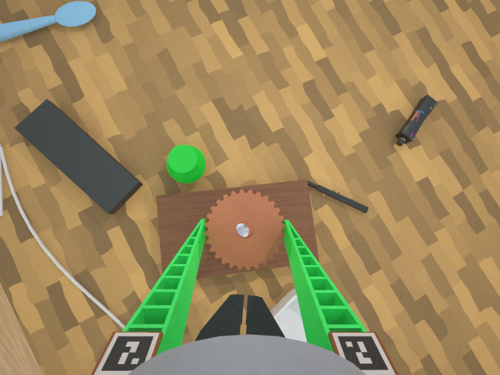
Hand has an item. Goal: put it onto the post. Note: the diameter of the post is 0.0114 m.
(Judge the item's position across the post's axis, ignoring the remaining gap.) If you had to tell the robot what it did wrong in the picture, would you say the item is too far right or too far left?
I'd say it's too far right.
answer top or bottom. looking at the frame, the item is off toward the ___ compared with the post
top
